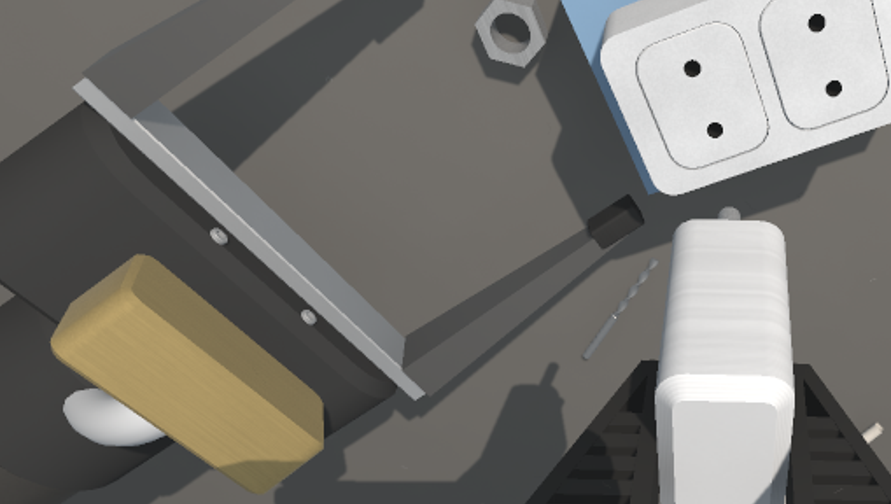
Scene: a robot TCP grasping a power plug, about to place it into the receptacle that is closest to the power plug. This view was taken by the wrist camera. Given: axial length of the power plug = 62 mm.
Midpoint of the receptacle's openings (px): [704, 100]
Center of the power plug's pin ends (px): [728, 256]
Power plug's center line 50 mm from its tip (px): [724, 427]
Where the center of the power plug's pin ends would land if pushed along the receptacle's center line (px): [710, 86]
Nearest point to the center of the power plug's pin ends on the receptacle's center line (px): [718, 272]
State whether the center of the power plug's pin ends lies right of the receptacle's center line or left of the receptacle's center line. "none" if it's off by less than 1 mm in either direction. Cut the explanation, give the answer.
Right
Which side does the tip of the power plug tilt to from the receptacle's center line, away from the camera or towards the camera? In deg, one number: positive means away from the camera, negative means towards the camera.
-1
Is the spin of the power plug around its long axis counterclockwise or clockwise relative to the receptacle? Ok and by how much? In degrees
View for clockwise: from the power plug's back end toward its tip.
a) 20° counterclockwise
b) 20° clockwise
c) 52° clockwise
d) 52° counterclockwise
b
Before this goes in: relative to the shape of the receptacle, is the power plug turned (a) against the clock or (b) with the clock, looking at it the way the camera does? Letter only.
b
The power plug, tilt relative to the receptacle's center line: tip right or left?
Right
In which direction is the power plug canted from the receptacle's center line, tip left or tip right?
Right
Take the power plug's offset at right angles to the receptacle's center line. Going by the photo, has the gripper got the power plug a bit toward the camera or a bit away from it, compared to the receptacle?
A bit toward the camera, 3.6 mm.
